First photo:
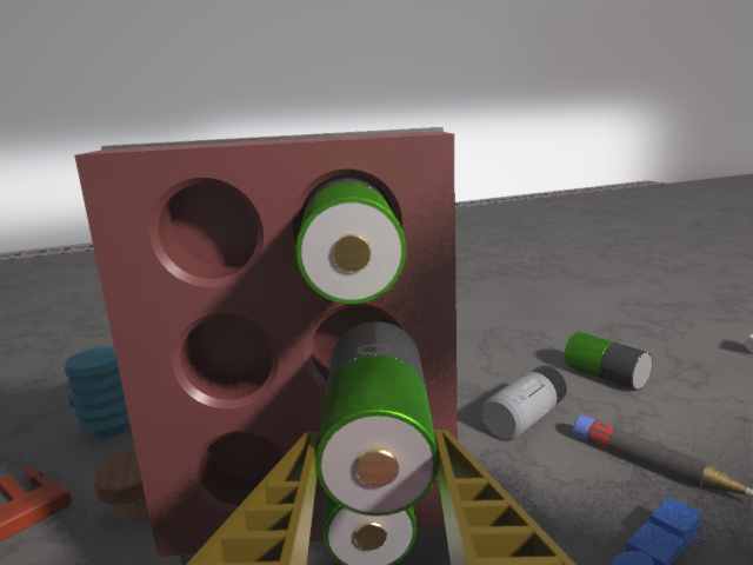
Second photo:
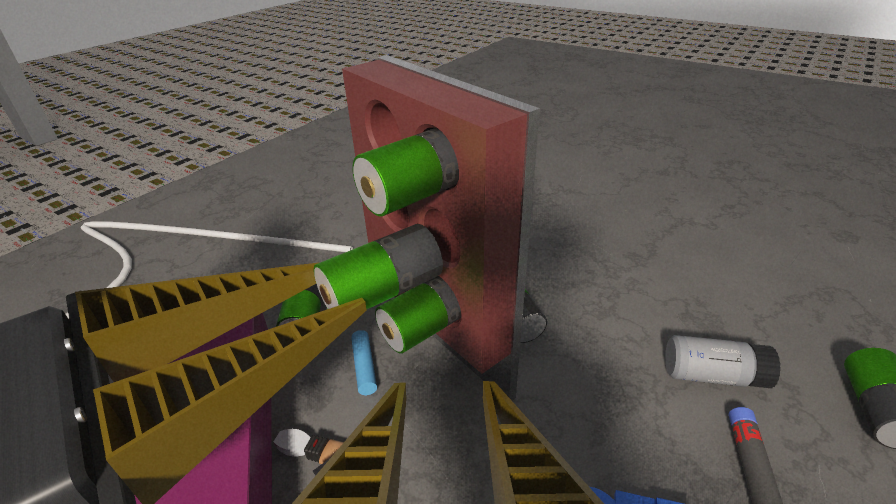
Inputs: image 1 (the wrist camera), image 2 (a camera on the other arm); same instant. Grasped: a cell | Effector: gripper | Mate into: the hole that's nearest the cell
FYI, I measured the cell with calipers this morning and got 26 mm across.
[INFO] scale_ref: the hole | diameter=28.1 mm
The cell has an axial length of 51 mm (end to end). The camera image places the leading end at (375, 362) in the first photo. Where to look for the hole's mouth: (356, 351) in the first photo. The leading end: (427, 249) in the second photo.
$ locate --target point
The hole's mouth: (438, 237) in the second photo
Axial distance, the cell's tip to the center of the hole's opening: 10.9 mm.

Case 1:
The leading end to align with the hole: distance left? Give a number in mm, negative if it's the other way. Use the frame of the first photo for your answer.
5.4
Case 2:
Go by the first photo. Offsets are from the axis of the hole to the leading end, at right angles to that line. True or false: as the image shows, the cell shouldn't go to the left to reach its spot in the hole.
False
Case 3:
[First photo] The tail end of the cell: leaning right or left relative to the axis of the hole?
Left
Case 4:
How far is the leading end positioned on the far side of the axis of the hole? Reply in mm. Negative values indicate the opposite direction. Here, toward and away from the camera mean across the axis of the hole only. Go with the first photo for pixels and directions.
-0.6
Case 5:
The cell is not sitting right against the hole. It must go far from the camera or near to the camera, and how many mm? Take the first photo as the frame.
Far from the camera, by 0.6 mm.
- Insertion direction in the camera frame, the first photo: [-0.08, -0.30, 0.95]
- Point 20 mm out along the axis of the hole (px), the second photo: (404, 254)
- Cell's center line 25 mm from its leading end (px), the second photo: (379, 270)
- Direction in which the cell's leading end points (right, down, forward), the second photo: [0.81, -0.36, 0.45]
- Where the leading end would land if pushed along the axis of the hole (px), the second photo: (445, 240)
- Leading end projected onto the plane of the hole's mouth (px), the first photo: (373, 347)
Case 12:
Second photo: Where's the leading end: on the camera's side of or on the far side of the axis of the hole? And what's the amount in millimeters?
4.7 mm to the camera's side
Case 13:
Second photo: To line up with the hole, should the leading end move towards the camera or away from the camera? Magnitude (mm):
4.7 mm away
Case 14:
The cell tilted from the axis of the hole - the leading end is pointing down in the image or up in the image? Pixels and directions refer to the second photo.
Down
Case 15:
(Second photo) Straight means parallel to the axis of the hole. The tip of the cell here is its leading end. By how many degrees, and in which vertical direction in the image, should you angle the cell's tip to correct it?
2.6° up
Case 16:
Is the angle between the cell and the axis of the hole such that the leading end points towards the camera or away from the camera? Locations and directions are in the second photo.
Towards
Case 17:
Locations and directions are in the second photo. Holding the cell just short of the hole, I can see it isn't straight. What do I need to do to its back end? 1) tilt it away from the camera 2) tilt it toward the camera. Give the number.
2
